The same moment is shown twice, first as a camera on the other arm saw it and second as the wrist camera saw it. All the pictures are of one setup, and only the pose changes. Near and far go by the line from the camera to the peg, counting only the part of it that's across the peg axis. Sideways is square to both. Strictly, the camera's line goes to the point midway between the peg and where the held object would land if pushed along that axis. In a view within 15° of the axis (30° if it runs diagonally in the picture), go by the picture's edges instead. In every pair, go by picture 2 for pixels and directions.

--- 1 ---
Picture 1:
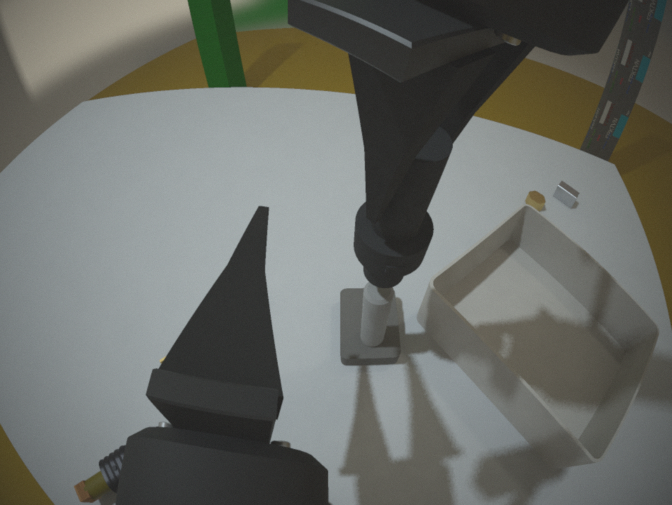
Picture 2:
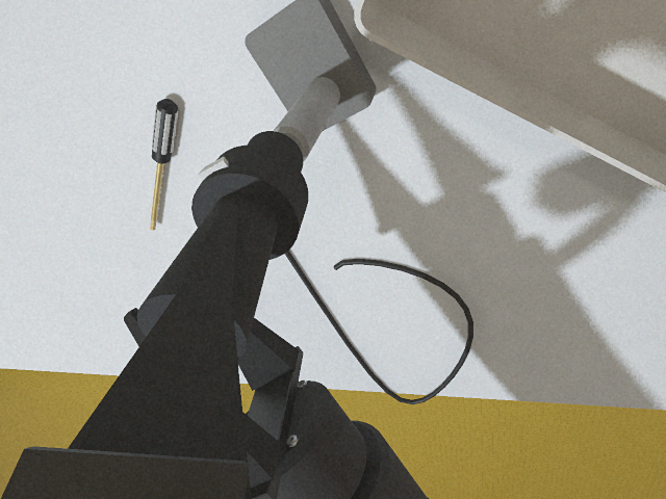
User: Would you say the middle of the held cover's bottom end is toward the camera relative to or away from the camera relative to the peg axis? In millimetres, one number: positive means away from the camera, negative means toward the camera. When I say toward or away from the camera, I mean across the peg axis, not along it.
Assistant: -2.7
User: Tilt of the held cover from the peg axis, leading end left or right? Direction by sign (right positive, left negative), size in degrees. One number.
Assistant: -5
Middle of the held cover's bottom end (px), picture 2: (274, 157)
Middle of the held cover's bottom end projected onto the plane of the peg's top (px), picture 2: (286, 140)
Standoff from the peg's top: 15.3 mm

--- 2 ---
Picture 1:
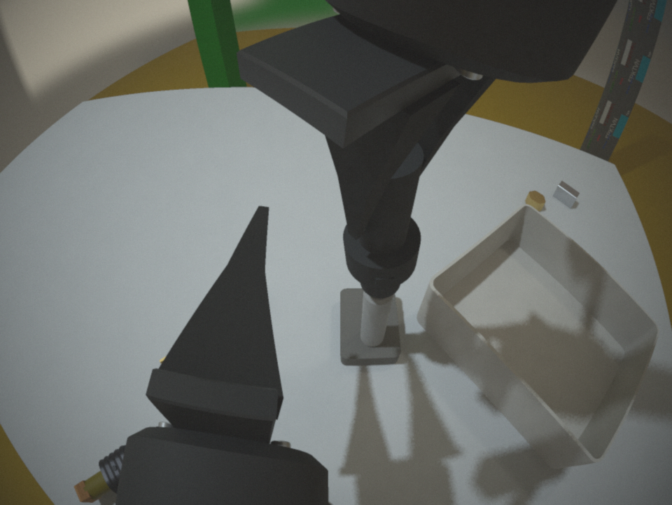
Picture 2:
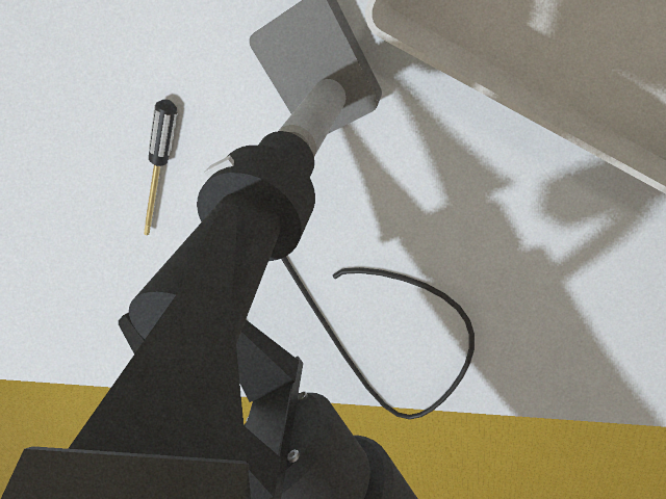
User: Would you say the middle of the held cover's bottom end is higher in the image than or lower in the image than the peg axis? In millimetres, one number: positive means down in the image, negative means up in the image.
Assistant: -0.1
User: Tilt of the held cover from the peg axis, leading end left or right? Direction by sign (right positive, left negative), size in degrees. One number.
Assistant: 1
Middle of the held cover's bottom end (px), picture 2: (286, 158)
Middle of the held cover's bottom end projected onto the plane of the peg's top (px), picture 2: (293, 147)
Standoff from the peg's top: 9.7 mm

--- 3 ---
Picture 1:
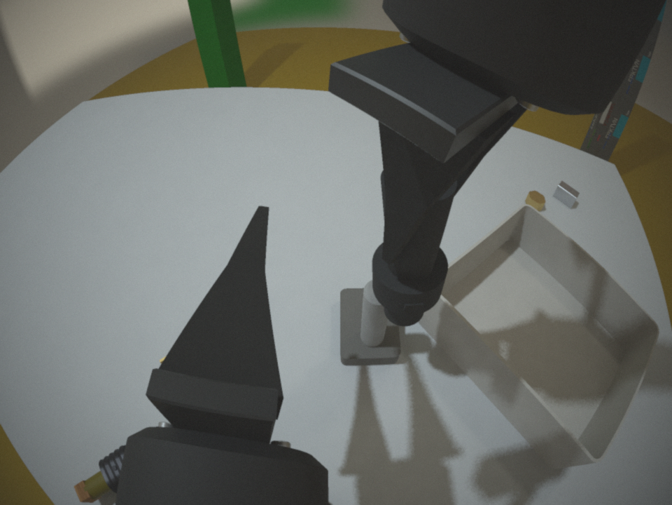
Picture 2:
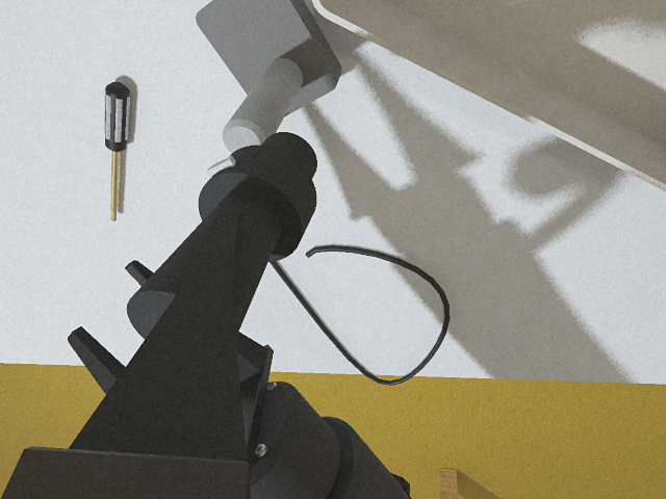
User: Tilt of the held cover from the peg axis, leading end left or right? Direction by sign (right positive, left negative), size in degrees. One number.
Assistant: 5
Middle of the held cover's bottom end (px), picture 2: (289, 159)
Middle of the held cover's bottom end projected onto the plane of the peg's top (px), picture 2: (289, 157)
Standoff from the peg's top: 1.1 mm

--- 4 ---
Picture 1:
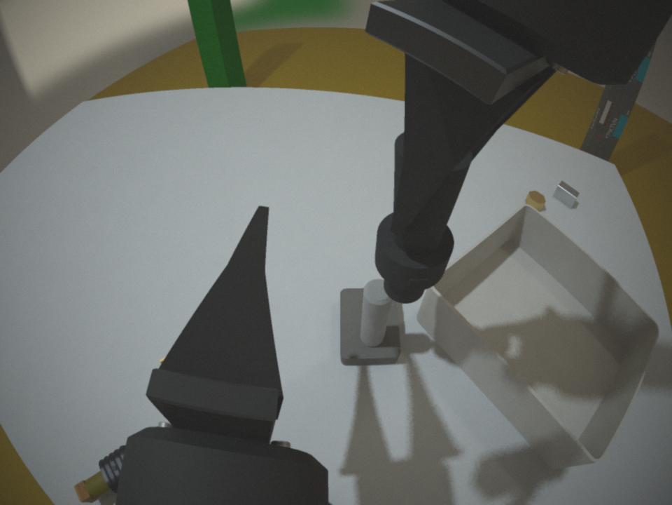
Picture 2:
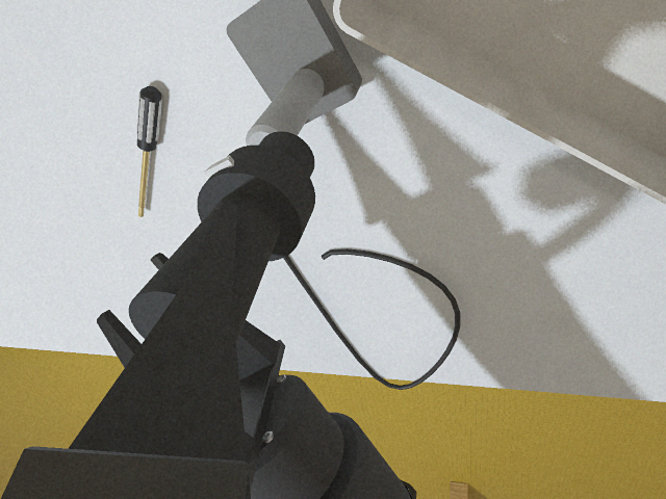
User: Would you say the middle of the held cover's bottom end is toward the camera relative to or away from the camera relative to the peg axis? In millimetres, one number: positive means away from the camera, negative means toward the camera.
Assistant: -9.3
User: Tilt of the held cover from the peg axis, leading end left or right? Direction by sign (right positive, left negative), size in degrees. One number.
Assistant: 0
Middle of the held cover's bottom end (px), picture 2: (286, 158)
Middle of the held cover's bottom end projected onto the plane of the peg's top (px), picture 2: (294, 144)
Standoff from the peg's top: 10.9 mm

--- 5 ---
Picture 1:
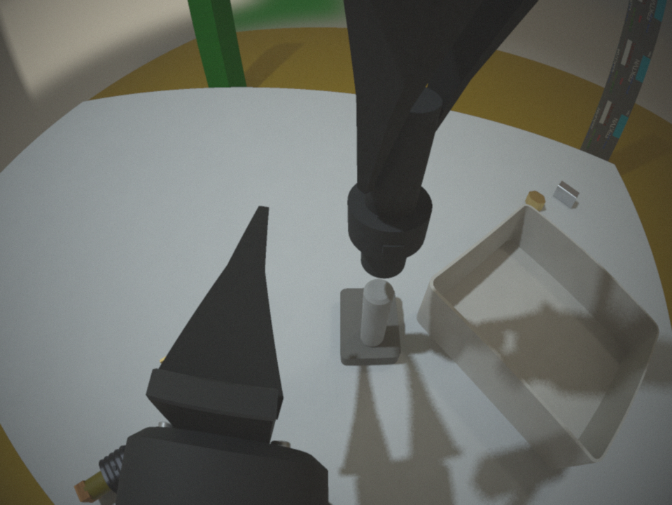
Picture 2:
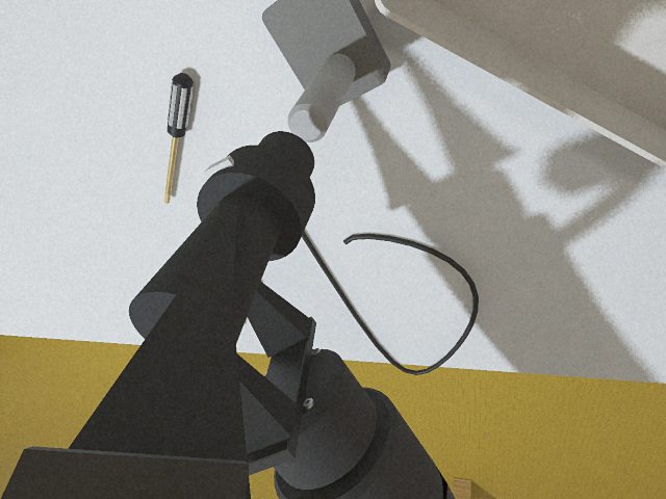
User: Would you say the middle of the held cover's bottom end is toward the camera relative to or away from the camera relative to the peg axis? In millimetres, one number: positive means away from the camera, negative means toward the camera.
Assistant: 0.0
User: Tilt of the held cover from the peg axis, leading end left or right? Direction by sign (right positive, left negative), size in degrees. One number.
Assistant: 0
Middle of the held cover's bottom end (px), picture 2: (286, 158)
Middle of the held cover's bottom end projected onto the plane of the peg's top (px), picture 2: (306, 125)
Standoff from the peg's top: 27.8 mm

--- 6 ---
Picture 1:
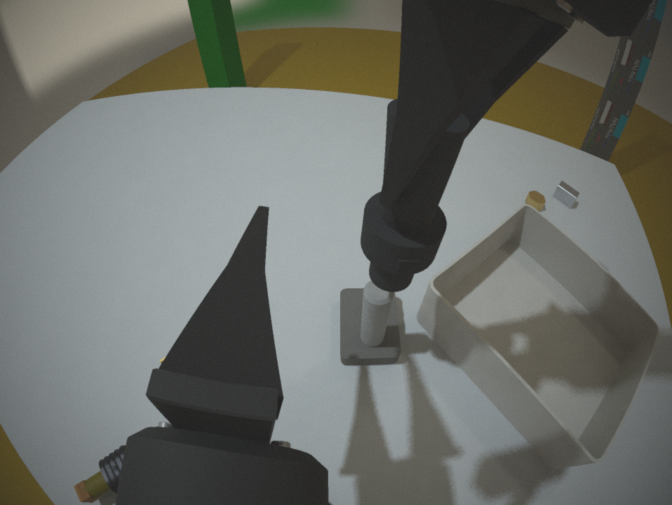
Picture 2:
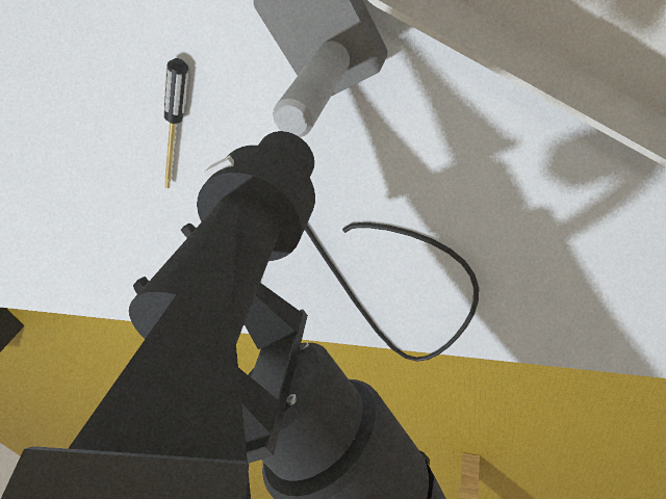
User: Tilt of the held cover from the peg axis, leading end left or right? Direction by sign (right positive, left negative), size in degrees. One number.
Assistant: 0
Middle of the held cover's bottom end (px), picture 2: (286, 158)
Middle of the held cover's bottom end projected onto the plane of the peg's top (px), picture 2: (305, 127)
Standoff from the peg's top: 23.2 mm
